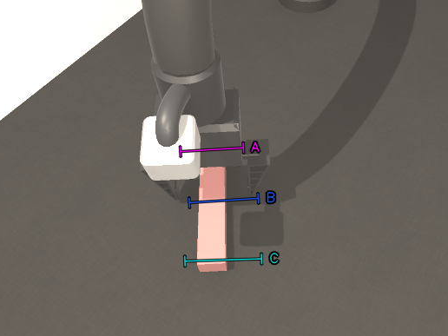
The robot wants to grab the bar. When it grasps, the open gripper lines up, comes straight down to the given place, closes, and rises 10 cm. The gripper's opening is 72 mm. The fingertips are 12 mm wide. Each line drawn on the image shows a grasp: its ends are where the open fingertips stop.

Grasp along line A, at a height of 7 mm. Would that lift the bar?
No.
